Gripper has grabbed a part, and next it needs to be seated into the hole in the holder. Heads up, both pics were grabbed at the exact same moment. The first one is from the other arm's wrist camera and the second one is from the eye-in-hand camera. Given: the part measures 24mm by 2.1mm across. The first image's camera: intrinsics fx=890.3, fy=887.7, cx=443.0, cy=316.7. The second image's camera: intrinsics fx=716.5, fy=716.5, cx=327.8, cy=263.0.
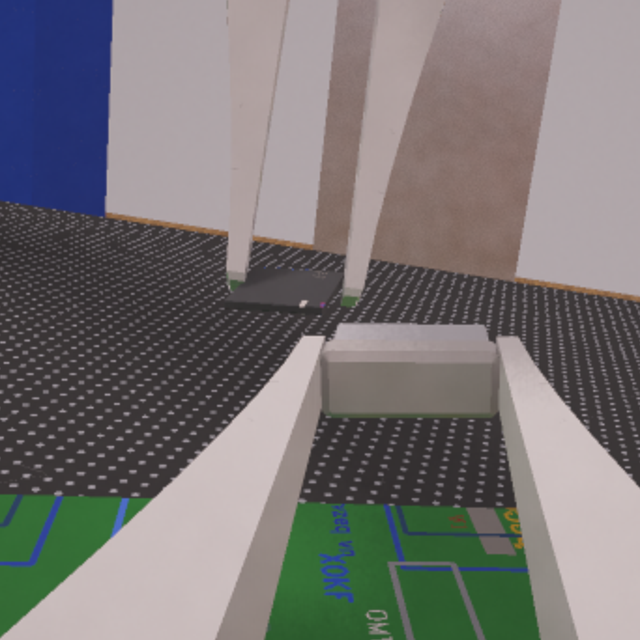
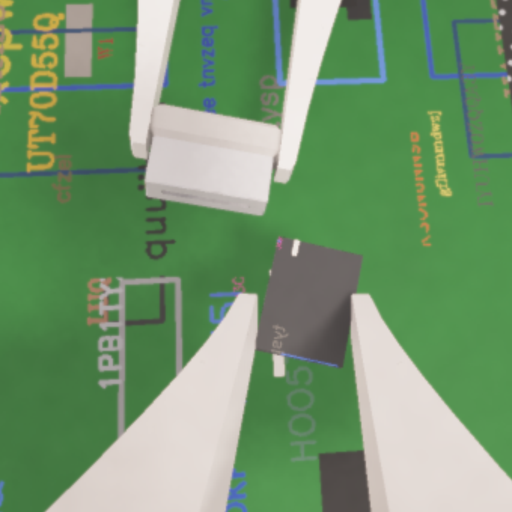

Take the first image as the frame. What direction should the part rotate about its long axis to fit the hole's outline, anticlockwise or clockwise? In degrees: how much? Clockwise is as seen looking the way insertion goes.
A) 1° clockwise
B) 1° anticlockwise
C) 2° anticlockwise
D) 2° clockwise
D
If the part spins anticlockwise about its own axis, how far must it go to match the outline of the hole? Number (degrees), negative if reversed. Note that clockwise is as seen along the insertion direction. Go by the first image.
-2
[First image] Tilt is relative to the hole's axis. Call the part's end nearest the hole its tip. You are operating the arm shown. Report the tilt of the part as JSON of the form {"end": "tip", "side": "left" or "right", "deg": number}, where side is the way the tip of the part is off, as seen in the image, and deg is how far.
{"end": "tip", "side": "left", "deg": 5}
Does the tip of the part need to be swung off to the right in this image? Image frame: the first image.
Yes.
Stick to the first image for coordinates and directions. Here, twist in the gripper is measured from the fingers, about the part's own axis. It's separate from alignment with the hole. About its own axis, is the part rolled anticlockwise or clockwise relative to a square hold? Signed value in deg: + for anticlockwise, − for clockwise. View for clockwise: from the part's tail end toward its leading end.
-8
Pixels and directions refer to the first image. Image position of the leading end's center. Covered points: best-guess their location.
(273, 308)
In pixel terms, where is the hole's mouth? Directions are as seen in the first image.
(411, 348)
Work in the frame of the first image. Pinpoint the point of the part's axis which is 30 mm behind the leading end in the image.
(300, 275)
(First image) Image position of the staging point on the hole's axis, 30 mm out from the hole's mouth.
(413, 309)
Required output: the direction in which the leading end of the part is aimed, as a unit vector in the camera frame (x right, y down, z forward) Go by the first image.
[-0.06, 0.31, -0.95]
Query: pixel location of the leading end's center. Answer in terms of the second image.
(320, 246)
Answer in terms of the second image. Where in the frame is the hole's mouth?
(206, 199)
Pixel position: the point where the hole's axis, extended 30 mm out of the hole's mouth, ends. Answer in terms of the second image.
(189, 301)
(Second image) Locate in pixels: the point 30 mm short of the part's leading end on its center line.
(299, 351)
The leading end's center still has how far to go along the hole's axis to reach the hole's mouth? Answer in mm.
11 mm
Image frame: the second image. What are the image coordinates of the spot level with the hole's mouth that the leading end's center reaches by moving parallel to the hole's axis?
(324, 211)
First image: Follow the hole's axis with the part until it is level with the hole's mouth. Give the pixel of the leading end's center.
(265, 322)
